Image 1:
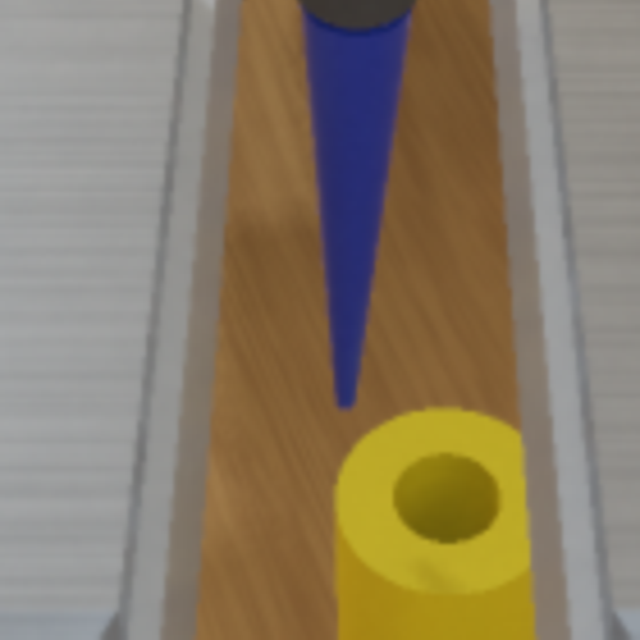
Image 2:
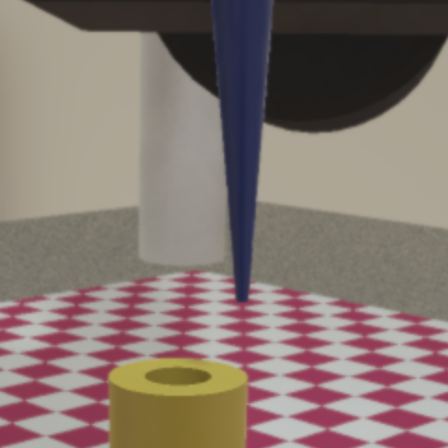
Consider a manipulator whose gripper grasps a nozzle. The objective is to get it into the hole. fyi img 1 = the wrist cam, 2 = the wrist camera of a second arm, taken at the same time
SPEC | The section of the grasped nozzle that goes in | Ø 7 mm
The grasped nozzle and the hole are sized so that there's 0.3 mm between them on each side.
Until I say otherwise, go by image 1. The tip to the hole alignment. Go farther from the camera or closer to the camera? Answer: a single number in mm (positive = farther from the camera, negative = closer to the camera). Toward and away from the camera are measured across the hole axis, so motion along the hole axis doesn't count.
-0.1

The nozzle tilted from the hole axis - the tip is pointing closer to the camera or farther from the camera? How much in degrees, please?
farther, 1.6°

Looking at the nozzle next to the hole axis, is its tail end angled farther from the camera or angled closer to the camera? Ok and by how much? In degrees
closer, 1.6°

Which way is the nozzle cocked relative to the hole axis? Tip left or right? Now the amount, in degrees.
left, 1.6°

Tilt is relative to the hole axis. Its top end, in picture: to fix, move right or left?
left

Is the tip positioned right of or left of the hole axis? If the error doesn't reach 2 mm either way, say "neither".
left

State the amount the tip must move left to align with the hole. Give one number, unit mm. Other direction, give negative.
-7.1
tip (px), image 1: (345, 401)
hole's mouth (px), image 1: (447, 497)
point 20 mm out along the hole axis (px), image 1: (451, 282)
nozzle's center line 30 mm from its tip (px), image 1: (355, 59)
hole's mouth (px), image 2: (178, 376)
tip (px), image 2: (242, 301)
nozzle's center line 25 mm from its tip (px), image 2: (242, 65)
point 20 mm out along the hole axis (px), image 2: (179, 198)
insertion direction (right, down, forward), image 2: [-0.01, 0.95, 0.31]
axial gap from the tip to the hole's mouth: 9.0 mm
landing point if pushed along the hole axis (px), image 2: (240, 379)
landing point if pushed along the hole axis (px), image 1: (346, 495)
